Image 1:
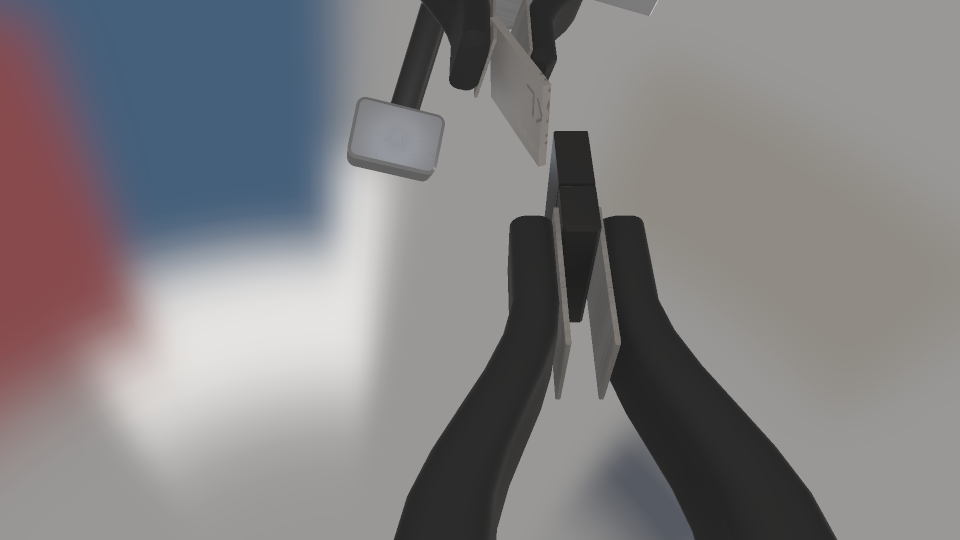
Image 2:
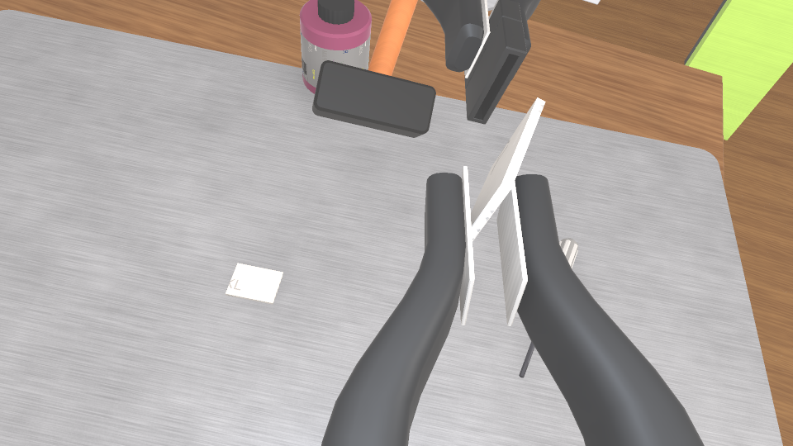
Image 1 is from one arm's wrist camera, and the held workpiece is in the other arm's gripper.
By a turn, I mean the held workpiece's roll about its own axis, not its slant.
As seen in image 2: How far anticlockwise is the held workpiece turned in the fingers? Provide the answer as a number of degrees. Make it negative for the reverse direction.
-19

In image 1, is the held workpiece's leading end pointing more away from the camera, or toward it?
toward

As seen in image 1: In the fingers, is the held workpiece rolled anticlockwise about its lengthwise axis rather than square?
yes

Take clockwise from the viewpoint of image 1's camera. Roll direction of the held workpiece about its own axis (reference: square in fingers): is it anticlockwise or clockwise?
anticlockwise

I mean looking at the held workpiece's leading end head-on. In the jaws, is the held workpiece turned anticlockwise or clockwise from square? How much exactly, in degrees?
19° anticlockwise
